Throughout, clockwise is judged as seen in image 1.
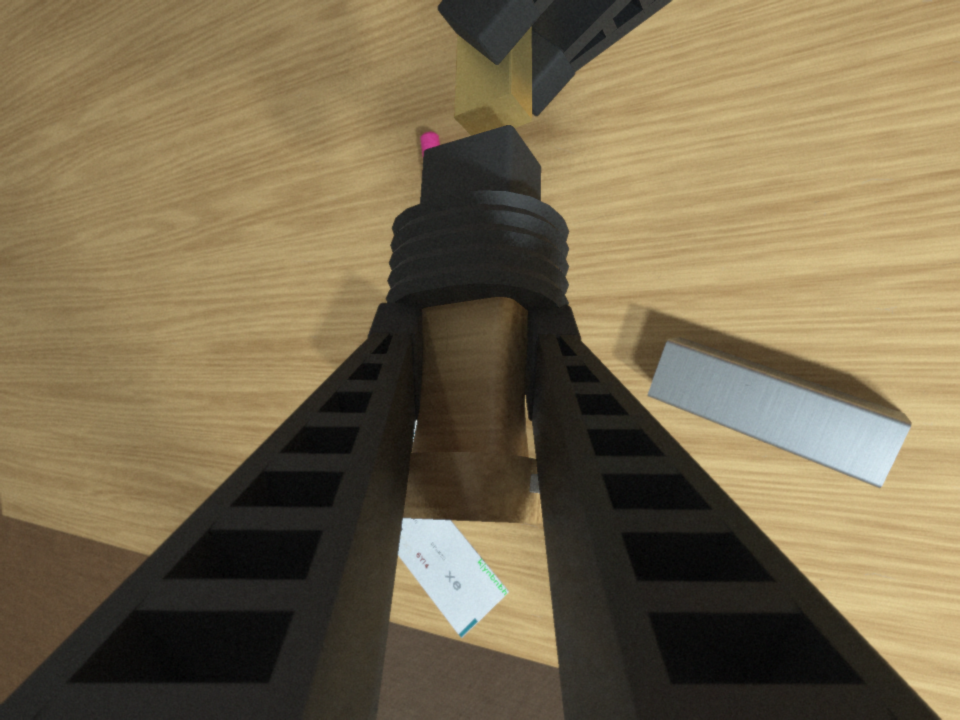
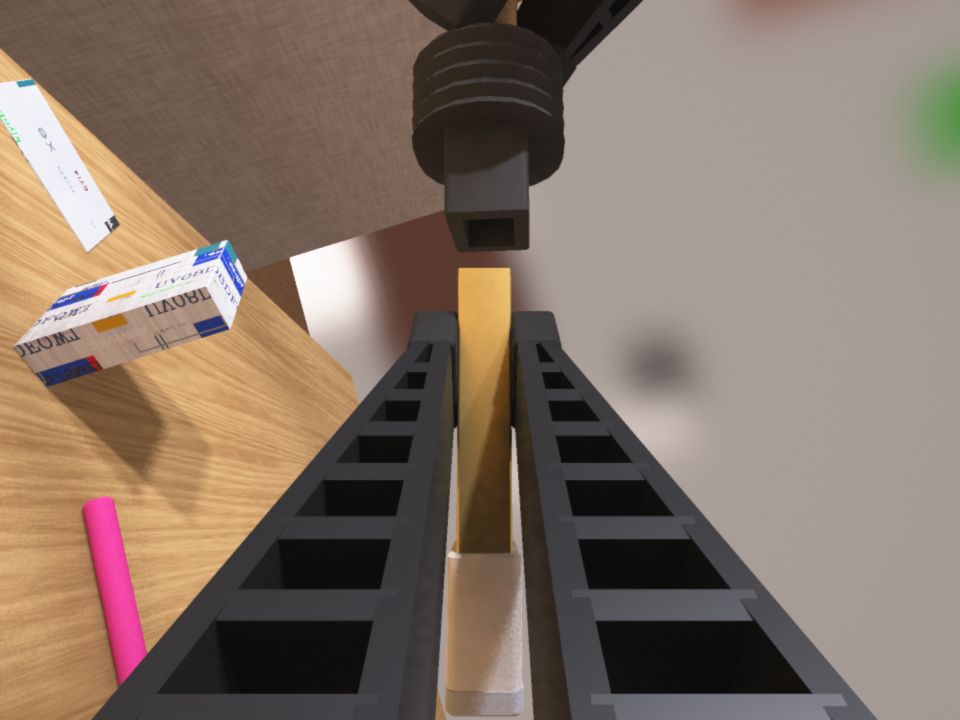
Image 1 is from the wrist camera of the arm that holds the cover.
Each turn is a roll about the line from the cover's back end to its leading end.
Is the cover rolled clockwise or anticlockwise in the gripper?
Anticlockwise
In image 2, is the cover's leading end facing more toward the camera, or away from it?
Toward
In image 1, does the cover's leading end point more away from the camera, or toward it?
Away
